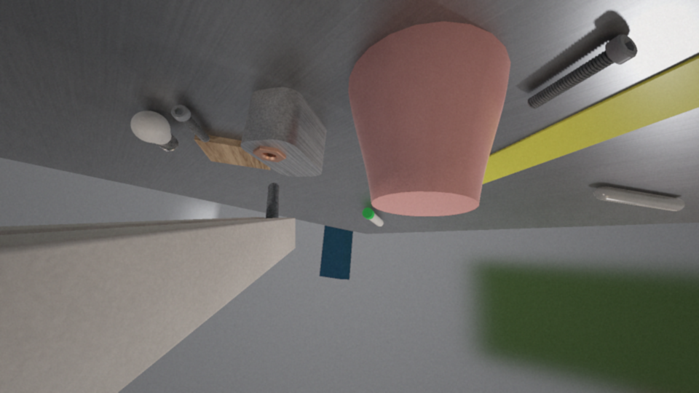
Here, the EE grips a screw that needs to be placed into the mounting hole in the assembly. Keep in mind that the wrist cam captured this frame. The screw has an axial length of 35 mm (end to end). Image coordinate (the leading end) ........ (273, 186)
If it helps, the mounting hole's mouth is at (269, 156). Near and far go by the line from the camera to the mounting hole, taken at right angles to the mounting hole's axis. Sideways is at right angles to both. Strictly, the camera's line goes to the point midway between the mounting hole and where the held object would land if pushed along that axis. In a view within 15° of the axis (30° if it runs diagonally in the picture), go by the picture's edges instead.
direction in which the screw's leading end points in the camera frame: [-0.18, -0.69, 0.70]

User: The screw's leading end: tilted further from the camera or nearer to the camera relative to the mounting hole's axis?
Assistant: further

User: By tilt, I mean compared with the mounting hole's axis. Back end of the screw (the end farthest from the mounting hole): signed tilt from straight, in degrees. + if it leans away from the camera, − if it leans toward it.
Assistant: -34°
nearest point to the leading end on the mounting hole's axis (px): (264, 183)

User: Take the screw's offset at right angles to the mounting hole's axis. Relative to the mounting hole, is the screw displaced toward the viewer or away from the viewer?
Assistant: Away from the viewer
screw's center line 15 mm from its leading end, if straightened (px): (269, 214)
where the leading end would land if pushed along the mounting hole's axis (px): (278, 159)
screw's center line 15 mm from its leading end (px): (272, 206)

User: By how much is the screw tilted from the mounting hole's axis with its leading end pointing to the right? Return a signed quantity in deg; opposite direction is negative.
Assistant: -3

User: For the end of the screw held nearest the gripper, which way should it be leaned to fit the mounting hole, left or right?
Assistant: left
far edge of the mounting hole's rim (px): (269, 158)
